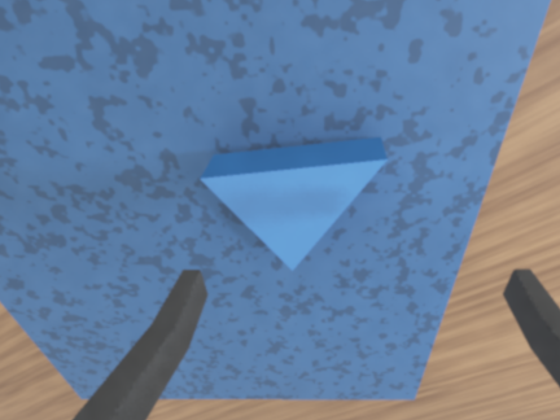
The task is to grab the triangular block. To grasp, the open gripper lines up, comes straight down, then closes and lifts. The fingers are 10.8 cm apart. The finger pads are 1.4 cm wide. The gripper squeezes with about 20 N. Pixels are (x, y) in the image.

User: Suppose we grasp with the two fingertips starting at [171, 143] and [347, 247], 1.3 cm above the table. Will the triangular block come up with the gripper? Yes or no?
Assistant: Yes
